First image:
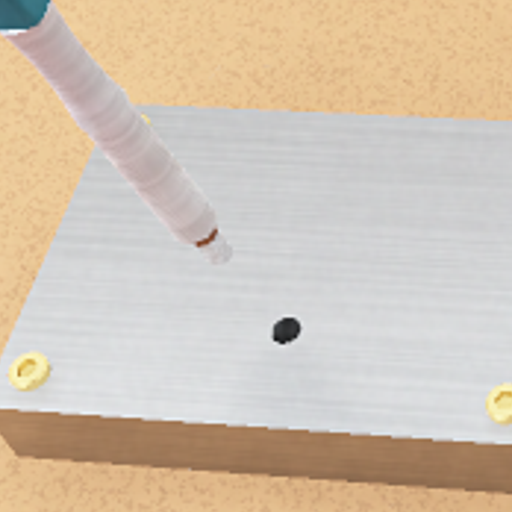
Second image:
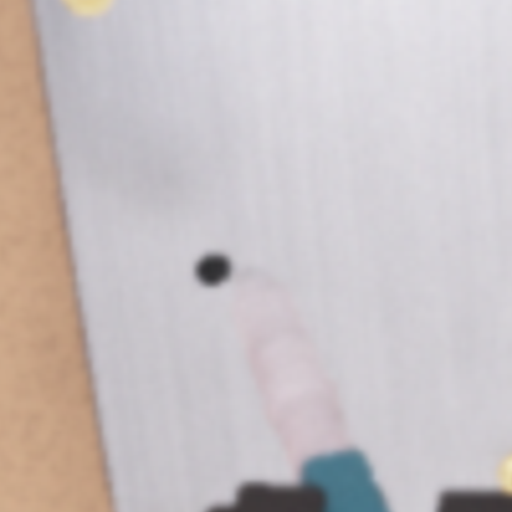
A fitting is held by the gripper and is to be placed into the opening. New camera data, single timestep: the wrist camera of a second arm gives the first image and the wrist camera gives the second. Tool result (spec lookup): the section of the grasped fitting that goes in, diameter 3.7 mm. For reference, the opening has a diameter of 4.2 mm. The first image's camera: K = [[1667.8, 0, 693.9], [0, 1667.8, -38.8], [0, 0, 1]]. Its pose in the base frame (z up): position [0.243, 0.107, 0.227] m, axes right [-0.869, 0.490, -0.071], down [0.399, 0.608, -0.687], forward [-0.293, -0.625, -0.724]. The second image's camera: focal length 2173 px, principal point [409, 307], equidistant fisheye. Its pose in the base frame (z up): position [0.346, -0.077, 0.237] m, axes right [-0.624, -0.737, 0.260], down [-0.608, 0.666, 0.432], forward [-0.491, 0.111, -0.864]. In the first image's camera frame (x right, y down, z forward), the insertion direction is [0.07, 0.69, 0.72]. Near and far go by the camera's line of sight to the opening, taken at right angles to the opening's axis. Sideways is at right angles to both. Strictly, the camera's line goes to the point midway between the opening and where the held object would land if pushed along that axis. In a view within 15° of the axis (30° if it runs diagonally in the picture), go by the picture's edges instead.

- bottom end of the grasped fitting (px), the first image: [220, 254]
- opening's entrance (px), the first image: [286, 330]
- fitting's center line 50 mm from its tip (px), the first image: [36, 29]
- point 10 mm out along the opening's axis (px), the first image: [268, 292]
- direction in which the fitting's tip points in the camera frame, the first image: [0.21, 0.64, 0.74]
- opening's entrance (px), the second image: [213, 270]
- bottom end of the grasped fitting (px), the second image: [252, 282]
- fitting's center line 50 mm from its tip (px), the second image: [329, 472]
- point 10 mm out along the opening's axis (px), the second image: [230, 309]
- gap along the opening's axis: 15.9 mm
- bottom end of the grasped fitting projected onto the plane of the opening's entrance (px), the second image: [223, 220]
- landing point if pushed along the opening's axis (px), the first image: [251, 316]
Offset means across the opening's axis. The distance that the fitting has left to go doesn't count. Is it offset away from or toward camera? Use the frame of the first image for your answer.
Away
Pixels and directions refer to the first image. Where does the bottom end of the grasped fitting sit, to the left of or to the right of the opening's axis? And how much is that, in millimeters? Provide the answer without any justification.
left, 3.4 mm
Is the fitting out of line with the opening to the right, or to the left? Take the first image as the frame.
left
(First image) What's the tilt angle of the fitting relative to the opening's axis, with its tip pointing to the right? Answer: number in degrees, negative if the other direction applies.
8
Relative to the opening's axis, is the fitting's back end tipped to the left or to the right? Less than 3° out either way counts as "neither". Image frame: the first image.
left
